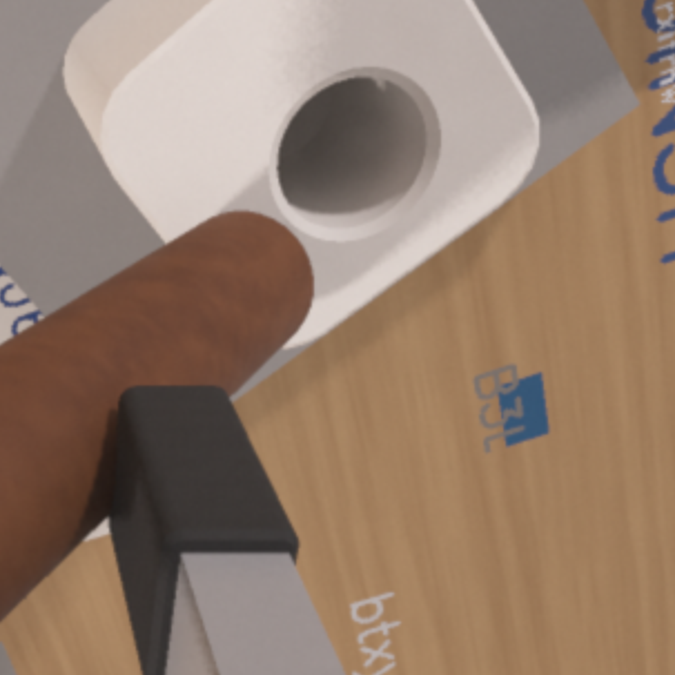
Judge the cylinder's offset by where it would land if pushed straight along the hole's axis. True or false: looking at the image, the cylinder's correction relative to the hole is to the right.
True
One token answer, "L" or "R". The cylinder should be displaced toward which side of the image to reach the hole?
R
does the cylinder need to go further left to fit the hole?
no
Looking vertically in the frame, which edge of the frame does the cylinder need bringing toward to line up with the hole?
The top edge
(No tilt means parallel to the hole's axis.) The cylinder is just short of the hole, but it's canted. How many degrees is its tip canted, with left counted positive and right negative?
-32°
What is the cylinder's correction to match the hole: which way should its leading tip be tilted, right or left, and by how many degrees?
Left, 32 degrees
